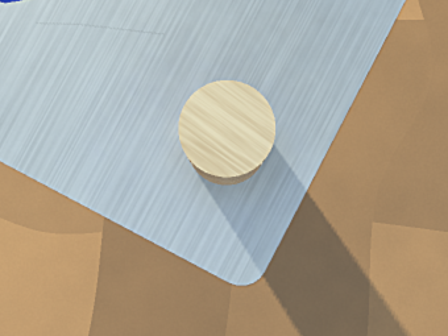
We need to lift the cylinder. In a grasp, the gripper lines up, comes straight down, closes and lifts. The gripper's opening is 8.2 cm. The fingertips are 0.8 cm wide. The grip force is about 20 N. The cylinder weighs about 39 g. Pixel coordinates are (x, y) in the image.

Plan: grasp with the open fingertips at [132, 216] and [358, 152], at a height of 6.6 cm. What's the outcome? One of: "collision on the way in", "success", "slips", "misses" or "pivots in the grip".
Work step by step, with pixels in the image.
Way in: clear.
The fingers overlap it by 1.0 cm from their tips.
They meet a corner or a slope.
That's too steep for friction to hold.
Answer: slips
